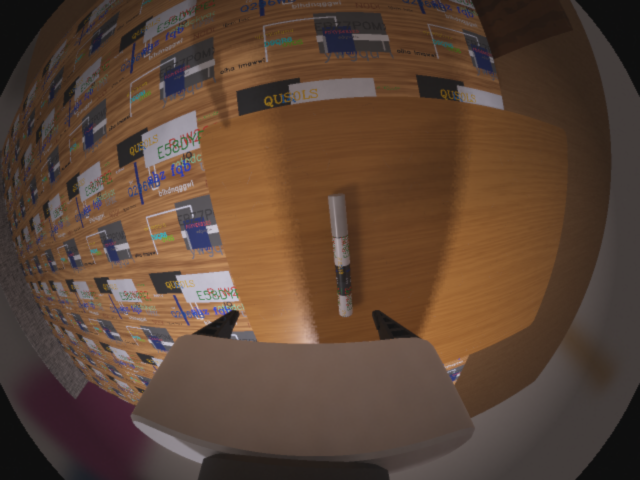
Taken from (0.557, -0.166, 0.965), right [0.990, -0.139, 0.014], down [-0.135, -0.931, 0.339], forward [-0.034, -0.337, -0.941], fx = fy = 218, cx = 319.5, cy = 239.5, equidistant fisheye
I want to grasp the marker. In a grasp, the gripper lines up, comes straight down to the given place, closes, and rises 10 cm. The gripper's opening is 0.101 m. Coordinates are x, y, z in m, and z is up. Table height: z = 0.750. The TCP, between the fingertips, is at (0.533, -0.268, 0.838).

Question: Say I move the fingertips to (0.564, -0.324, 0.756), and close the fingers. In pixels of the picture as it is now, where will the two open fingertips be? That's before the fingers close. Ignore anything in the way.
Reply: (299, 304) and (383, 301)

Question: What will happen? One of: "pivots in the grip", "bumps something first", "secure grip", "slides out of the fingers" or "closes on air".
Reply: secure grip
